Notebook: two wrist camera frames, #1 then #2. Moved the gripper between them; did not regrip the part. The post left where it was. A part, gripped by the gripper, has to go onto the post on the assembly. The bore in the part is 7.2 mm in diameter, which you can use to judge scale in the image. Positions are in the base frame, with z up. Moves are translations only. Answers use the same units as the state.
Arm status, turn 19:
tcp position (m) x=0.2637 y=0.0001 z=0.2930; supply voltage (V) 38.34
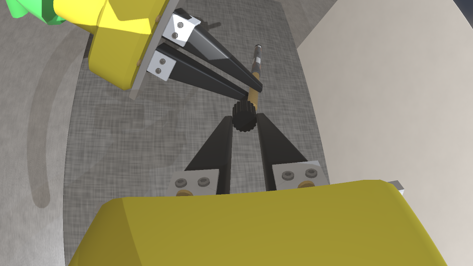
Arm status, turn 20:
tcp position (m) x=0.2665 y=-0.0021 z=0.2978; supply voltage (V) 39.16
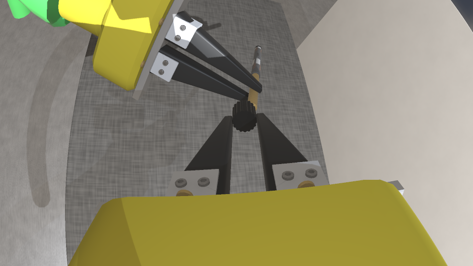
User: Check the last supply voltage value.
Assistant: 39.16 V

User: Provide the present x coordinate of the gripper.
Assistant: 0.2665 m
